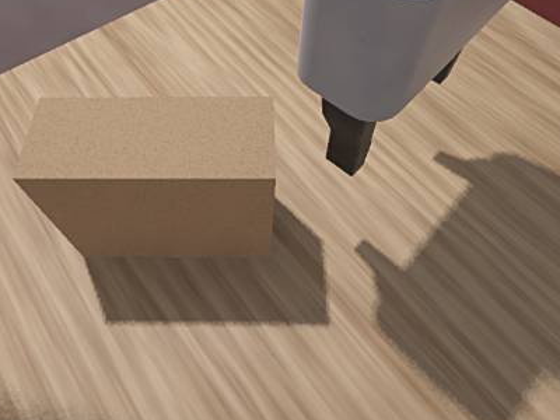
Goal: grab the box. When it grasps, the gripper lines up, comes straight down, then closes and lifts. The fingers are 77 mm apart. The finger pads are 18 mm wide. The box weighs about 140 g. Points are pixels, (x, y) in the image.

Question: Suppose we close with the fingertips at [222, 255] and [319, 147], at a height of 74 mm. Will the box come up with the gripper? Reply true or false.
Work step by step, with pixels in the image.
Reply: Way in: clear.
The fingers overlap it by 23 mm from their tips.
They meet a corner or a slope.
That's too steep for friction to hold.
Answer: false
